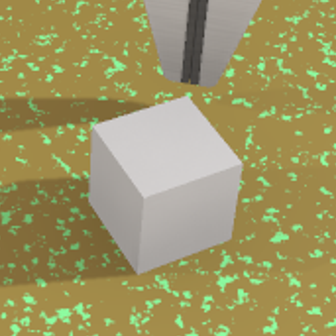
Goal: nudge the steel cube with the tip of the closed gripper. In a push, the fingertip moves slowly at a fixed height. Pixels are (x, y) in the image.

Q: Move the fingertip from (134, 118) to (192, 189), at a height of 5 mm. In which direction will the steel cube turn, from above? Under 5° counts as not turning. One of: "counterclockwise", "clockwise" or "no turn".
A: clockwise
